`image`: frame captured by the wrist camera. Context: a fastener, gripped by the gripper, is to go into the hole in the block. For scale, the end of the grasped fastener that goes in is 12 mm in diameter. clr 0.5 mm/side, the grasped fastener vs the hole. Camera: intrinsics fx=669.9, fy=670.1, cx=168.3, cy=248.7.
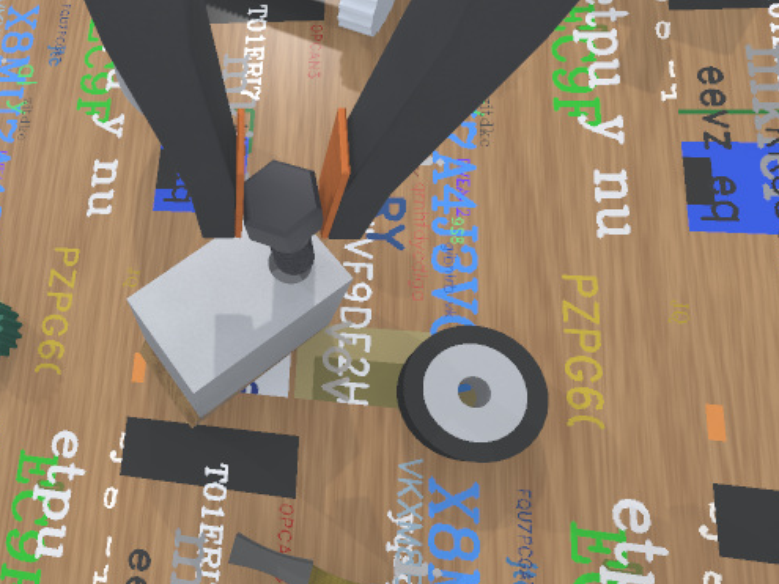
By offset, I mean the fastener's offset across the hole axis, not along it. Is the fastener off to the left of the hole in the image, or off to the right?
It's off to the right.
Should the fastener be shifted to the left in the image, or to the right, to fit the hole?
It should be shifted to the left.
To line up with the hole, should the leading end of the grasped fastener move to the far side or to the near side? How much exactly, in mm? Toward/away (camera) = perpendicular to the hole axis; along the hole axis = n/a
1.8 mm to the near side
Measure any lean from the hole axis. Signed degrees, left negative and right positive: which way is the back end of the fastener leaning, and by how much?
-10°
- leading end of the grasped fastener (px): (294, 257)
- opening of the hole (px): (290, 263)
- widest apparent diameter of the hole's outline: 44 px
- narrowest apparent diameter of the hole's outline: 40 px
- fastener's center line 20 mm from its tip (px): (287, 231)
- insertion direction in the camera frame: [0.08, 0.37, 0.93]
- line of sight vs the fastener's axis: 21°
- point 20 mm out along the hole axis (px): (296, 237)
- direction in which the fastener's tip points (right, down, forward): [0.26, 0.36, 0.90]
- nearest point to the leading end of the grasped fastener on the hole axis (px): (290, 262)
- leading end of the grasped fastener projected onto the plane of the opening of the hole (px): (294, 258)
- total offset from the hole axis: 2.0 mm
